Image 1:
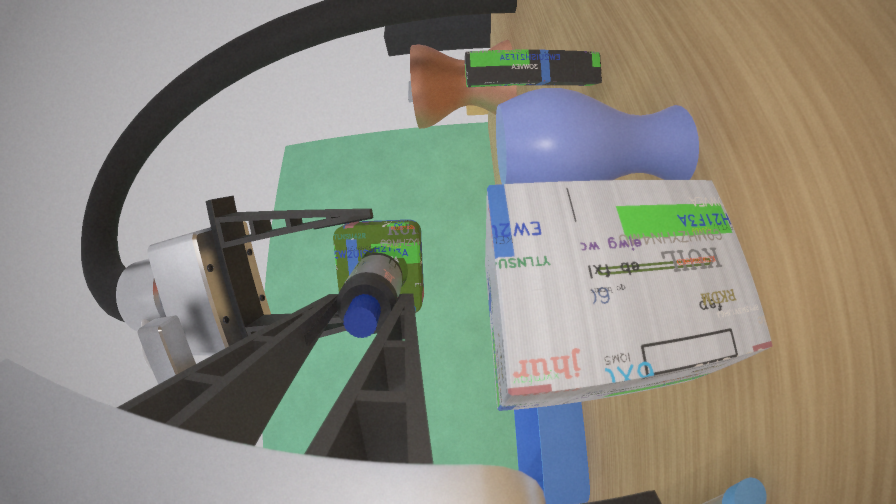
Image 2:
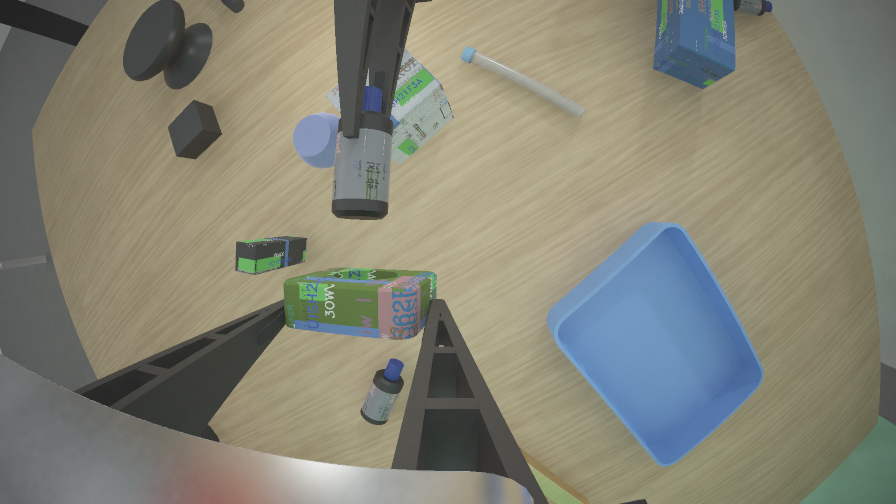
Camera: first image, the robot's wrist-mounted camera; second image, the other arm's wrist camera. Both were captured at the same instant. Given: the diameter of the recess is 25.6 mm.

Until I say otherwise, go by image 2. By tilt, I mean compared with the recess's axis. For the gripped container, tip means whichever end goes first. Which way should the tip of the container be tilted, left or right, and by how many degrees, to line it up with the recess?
Right, 2 degrees
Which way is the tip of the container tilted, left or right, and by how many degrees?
Left, 2 degrees
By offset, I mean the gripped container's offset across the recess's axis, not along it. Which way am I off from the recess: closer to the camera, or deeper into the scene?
Deeper into the scene.
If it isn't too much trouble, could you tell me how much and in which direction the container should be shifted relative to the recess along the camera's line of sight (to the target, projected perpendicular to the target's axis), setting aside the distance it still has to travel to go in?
3 mm toward the camera
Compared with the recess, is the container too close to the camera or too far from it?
Too far
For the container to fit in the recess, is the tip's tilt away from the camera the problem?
No
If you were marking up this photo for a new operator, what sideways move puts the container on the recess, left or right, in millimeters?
Right, 3 mm
